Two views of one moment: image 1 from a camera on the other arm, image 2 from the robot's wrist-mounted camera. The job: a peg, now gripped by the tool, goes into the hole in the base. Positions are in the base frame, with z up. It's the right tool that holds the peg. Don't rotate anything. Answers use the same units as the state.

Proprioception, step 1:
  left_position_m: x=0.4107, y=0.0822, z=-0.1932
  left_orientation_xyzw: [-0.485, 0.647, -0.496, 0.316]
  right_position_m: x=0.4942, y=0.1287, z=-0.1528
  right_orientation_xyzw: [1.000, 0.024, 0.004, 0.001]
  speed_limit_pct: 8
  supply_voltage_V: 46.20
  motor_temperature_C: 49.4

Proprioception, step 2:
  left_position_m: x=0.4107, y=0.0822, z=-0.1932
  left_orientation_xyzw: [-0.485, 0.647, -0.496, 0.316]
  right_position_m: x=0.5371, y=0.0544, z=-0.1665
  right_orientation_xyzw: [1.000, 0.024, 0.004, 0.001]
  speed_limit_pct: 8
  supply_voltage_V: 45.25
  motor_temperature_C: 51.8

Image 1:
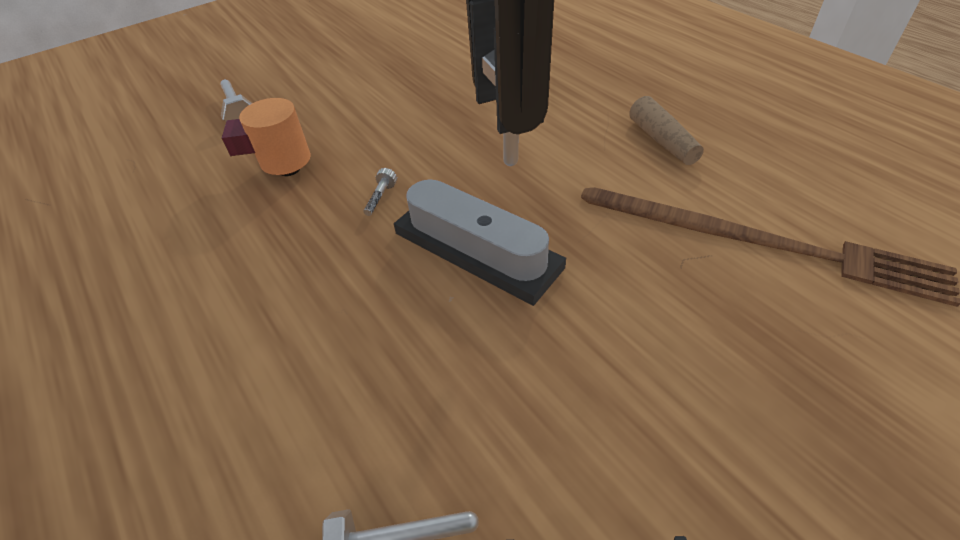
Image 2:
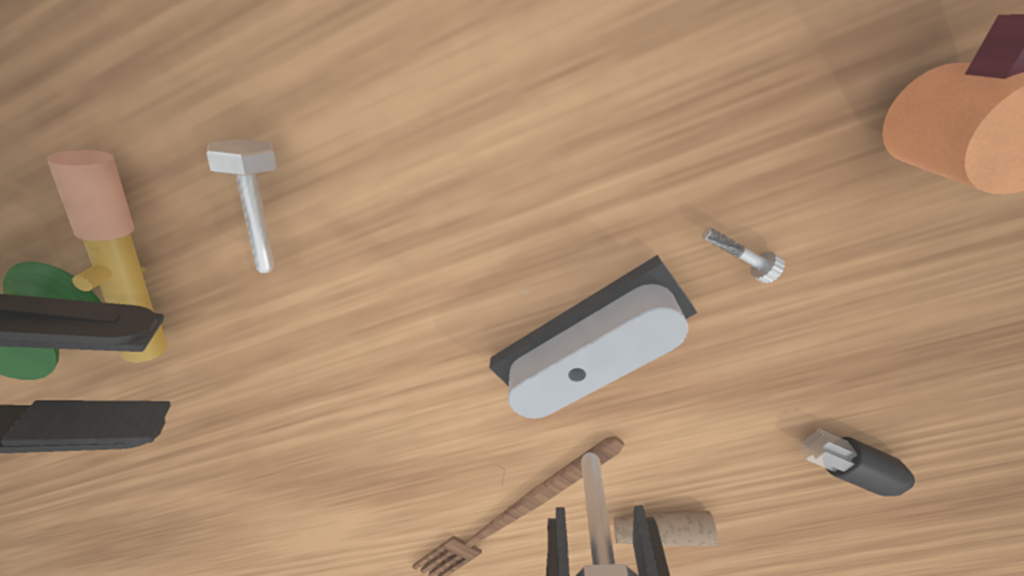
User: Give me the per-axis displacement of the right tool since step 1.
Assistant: x=0.0429, y=-0.0743, z=-0.0137
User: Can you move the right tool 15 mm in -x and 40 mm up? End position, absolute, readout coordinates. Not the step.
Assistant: x=0.5221, y=0.0544, z=-0.1265
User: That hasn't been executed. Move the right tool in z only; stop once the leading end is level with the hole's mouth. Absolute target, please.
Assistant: x=0.5371, y=0.0544, z=-0.1883
